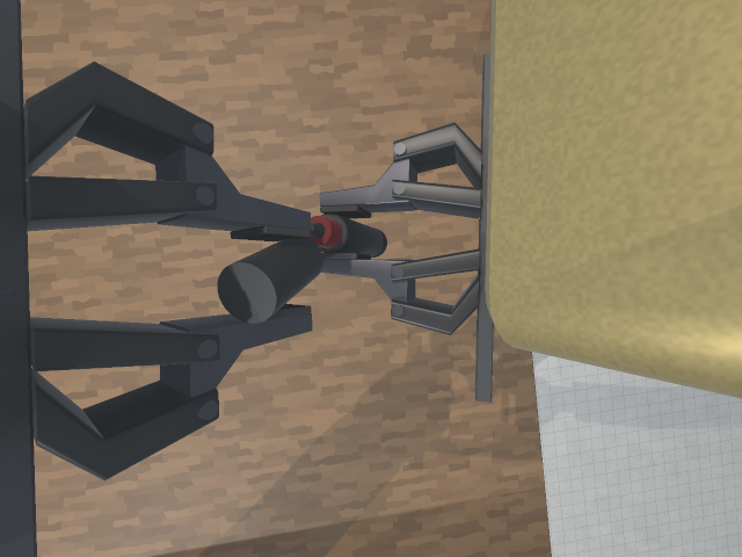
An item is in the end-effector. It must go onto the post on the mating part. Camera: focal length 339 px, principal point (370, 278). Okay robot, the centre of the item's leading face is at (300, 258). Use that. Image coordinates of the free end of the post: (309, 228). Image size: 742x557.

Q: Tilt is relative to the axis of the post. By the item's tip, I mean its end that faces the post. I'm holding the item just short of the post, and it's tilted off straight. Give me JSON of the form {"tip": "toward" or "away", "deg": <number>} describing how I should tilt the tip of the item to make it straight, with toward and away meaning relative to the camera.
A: {"tip": "toward", "deg": 7}
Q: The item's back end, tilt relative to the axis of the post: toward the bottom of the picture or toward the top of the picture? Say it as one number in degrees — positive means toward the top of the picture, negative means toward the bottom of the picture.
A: -16
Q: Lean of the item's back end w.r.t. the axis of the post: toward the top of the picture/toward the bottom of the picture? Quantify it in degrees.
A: Down, 16°
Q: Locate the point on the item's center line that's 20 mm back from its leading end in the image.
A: (274, 275)
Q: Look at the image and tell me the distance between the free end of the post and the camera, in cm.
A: 13.2 cm
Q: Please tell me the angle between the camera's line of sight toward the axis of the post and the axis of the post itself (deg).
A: 29°
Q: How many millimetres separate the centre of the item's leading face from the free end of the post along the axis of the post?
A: 5.8 mm
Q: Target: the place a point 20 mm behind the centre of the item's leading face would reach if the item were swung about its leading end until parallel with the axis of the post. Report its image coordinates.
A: (268, 257)
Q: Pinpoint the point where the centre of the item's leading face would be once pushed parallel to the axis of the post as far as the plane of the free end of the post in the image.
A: (308, 259)
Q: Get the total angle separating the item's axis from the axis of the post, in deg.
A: 17°
